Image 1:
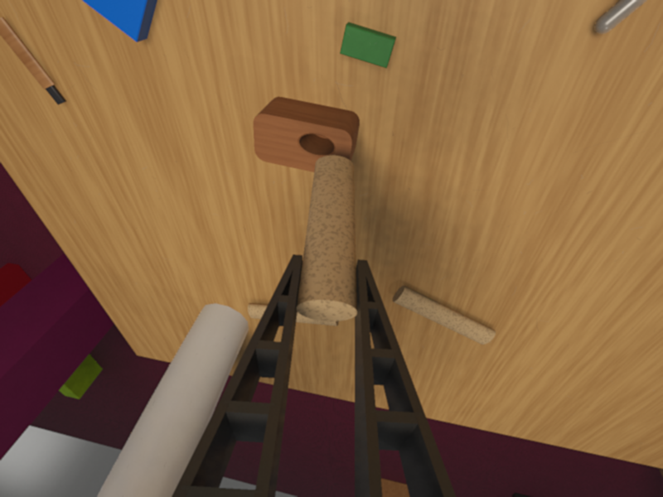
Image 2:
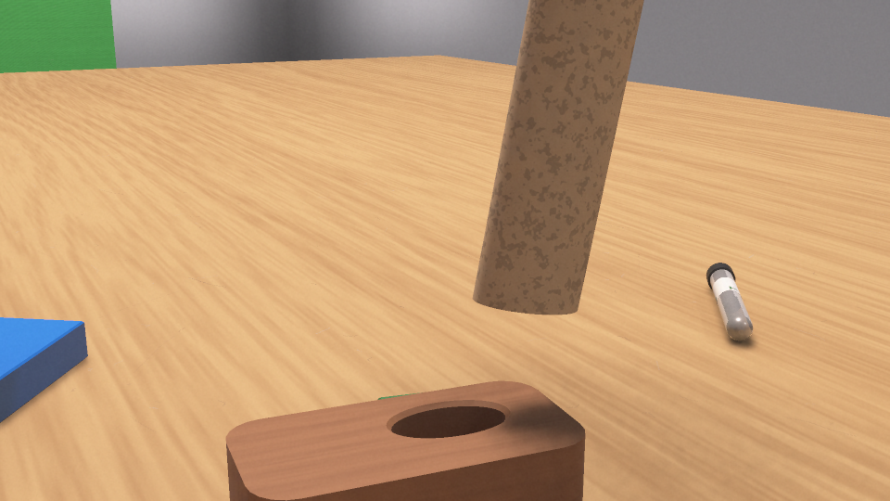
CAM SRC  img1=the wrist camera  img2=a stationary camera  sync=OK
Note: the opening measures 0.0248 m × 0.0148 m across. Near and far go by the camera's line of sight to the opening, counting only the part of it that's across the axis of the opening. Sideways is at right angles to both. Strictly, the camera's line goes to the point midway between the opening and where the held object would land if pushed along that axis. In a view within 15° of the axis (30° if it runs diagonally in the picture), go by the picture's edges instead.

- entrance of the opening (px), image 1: (316, 145)
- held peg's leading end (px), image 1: (334, 165)
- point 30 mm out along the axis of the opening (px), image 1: (304, 166)
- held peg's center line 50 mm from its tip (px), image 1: (331, 215)
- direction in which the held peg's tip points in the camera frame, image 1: [0.03, -0.70, 0.71]
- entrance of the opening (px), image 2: (449, 418)
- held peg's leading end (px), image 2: (525, 303)
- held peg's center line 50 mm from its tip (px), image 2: (574, 62)
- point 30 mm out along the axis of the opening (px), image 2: (449, 279)
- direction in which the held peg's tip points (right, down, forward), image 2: [-0.18, 0.96, 0.21]
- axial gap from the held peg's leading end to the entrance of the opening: 22 mm
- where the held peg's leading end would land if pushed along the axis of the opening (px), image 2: (523, 403)
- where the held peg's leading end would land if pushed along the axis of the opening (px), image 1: (341, 149)
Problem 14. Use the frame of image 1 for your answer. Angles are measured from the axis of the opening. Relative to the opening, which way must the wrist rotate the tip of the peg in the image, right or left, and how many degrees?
Right, 10.3 degrees
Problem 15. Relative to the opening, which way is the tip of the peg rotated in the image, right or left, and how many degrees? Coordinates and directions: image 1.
Left, 10.3 degrees
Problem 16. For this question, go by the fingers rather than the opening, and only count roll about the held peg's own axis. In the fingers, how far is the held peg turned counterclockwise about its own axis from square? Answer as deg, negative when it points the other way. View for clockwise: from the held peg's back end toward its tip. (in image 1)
0.0
